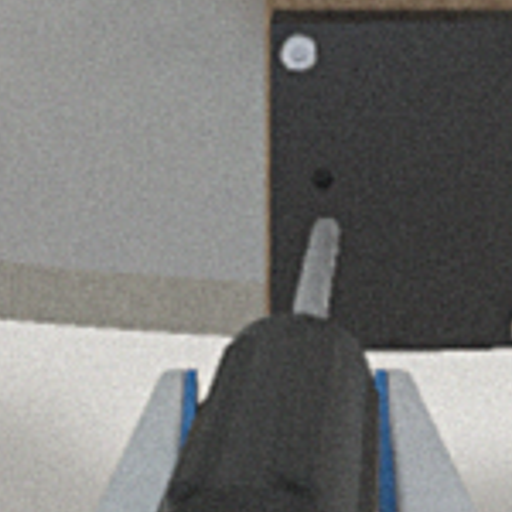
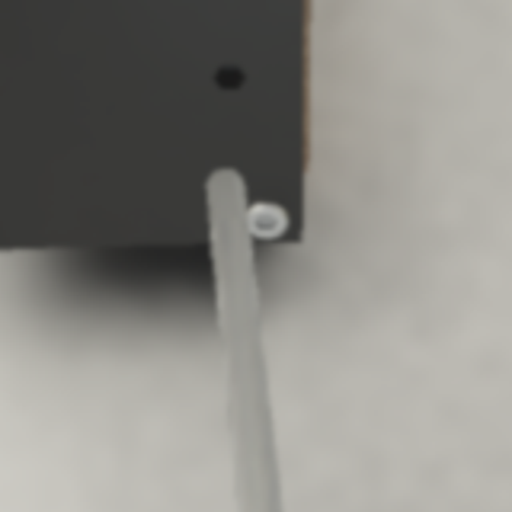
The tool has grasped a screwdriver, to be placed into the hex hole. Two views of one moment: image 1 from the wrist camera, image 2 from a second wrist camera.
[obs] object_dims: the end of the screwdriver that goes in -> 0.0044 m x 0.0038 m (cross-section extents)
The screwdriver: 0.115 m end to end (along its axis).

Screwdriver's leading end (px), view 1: [326, 228]
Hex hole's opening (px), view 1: [322, 178]
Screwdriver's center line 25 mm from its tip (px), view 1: [317, 273]
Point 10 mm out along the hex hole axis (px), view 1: [324, 190]
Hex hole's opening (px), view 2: [229, 77]
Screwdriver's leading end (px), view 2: [225, 181]
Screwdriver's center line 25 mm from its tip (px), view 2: [239, 315]
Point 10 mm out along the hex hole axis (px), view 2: [228, 117]
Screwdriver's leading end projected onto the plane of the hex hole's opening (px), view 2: [230, 63]
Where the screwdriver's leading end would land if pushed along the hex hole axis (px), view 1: [321, 190]
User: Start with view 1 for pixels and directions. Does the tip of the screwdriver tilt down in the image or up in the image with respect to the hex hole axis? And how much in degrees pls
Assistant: 0 degrees
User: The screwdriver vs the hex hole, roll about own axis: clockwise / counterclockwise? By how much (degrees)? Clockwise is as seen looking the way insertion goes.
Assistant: Can't tell exactly from this view: probably between 20 degrees clockwise and 9 degrees counterclockwise. A closer look or another angle would help.
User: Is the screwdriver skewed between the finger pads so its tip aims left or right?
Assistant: Right
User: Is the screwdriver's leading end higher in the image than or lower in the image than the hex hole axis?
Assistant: Lower
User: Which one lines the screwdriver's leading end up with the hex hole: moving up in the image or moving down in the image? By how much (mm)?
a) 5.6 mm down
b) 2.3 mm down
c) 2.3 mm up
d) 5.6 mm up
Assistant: c
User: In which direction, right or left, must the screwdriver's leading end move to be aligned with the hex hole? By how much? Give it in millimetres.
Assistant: 0.1 mm right
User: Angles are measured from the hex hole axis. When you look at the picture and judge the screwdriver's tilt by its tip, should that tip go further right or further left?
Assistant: The tip should go further left.
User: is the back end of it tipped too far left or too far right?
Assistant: left
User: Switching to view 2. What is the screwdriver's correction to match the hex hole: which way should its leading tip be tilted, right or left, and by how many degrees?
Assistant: Right, 5 degrees
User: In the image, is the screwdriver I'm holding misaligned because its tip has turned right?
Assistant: No
